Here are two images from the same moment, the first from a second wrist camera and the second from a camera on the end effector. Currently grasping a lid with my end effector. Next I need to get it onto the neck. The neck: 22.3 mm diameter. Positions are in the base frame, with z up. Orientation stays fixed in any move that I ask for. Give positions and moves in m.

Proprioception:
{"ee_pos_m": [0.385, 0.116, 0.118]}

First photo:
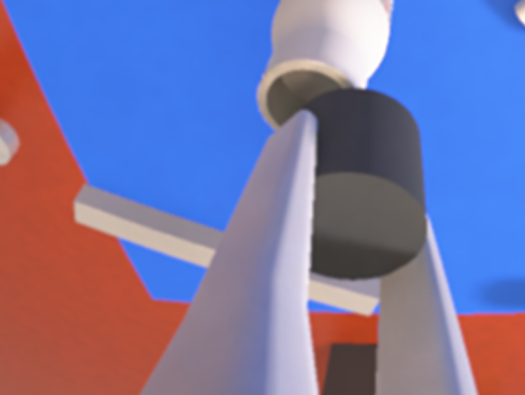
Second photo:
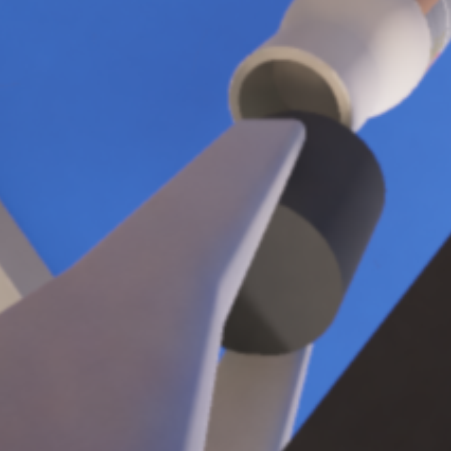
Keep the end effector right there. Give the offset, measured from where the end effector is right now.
[0.000, 0.000, 0.000]

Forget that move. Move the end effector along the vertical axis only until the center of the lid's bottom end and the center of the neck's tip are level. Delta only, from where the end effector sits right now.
[0.000, 0.000, -0.006]
